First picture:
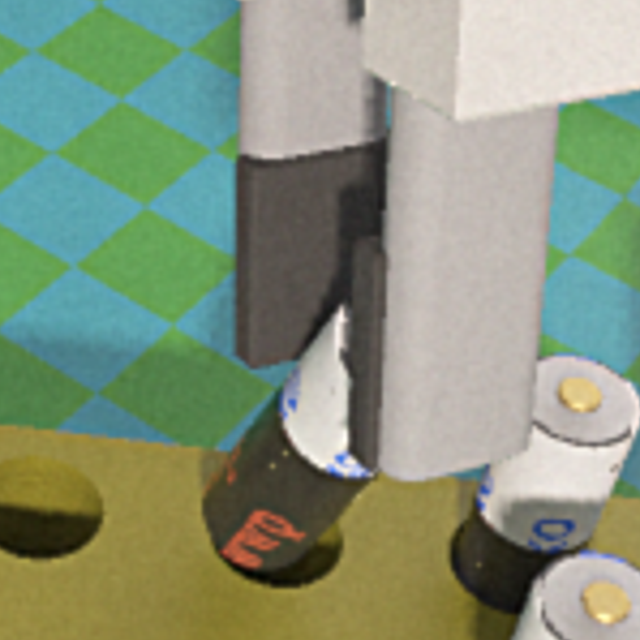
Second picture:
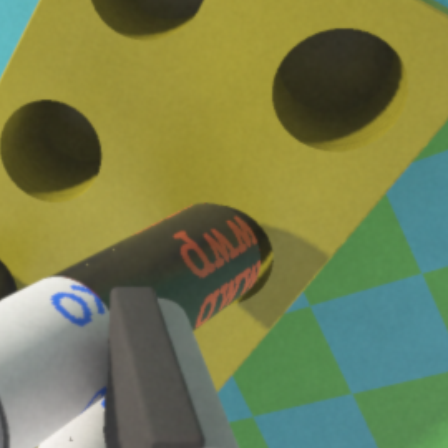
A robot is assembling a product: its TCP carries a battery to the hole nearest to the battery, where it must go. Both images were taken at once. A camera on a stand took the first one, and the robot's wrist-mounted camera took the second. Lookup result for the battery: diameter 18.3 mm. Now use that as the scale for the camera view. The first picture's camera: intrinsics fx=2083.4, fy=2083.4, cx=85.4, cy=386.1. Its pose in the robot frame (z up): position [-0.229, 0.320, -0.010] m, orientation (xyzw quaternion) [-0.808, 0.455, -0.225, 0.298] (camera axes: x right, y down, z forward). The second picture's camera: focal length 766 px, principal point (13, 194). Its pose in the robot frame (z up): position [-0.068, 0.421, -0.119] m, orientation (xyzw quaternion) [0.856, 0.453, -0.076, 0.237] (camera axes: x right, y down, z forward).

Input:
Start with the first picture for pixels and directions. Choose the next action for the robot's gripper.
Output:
Tilt the battery's tail end 12° left and 19° farther from the camera, pivoting on its tip. Move the battery 3.3 mm right and 2.4 mm farther from the camera. Then push it straight in.
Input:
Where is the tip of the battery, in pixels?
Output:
(259, 512)
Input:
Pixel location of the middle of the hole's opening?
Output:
(276, 534)
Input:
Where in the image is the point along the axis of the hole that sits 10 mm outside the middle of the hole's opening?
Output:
(286, 492)
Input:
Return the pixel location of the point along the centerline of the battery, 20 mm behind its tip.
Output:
(298, 467)
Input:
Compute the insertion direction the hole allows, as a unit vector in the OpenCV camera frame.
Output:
[-0.09, 0.69, 0.72]
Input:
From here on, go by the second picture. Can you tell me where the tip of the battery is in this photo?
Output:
(213, 251)
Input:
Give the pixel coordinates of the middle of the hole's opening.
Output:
(215, 256)
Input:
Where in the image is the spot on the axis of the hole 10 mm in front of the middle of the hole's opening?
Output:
(208, 279)
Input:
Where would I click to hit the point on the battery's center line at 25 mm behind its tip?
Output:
(136, 298)
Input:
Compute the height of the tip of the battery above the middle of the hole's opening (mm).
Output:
7.0
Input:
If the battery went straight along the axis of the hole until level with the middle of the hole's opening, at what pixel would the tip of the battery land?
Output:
(217, 236)
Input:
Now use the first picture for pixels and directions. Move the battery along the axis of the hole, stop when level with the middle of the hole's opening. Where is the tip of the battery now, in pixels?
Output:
(252, 541)
